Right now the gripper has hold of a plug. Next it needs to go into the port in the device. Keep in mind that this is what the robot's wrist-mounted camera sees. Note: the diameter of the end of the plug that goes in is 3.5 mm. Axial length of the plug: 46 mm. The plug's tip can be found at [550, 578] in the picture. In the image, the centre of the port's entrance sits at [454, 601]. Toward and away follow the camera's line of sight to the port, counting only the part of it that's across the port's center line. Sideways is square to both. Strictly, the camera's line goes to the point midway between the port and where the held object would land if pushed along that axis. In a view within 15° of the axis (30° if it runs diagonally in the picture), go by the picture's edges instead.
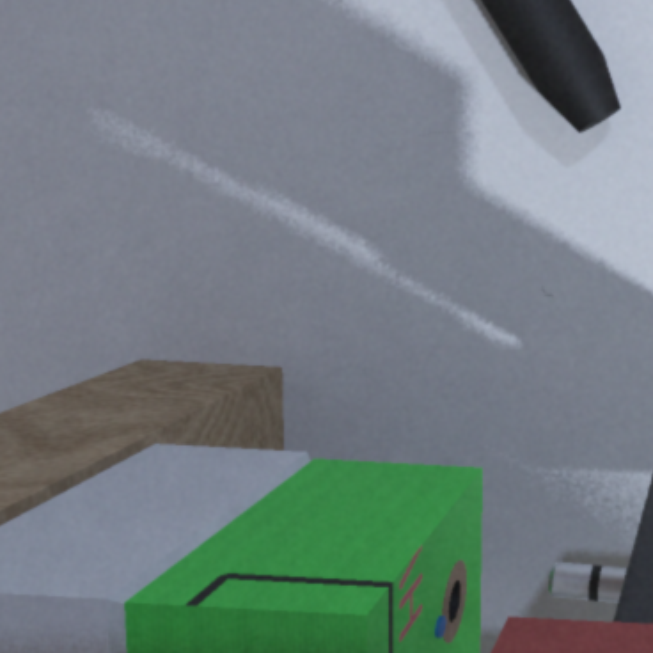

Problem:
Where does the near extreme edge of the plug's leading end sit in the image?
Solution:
[548, 578]
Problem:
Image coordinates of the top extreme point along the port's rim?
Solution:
[457, 579]
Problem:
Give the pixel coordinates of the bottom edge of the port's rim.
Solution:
[451, 622]
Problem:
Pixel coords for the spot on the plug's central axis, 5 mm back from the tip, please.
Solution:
[598, 583]
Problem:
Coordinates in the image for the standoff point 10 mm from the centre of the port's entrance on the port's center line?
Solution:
[553, 606]
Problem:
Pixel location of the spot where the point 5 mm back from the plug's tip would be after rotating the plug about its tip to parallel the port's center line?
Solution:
[598, 581]
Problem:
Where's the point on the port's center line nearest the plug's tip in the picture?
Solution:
[544, 605]
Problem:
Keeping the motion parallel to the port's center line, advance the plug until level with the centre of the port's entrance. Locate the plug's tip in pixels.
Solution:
[463, 574]
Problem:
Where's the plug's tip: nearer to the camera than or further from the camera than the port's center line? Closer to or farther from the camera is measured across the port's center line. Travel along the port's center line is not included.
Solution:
further
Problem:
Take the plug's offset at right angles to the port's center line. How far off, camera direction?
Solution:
1.8 mm too far from the camera.
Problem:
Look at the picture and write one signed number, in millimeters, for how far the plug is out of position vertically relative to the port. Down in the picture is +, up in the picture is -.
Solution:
-2.6 mm
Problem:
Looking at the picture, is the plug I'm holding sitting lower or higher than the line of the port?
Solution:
higher
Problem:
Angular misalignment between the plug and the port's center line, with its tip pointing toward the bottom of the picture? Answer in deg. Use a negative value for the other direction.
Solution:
-2.2
